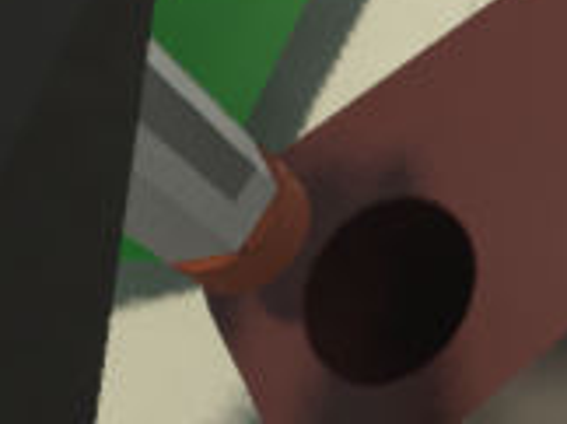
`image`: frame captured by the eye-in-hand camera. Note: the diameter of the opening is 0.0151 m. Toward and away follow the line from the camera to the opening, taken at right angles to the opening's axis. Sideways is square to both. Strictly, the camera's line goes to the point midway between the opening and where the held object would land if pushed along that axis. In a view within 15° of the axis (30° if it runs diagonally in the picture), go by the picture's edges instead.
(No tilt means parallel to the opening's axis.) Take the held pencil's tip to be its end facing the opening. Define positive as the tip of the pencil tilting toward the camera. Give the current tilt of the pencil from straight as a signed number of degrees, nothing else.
-2

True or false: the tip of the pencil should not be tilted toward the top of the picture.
False

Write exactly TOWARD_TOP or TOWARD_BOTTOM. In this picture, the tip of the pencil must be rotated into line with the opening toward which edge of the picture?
TOWARD_TOP

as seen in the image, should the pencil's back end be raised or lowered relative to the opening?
it should be lowered.

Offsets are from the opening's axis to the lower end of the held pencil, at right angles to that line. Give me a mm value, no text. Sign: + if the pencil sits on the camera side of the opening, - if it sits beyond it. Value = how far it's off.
-6.4
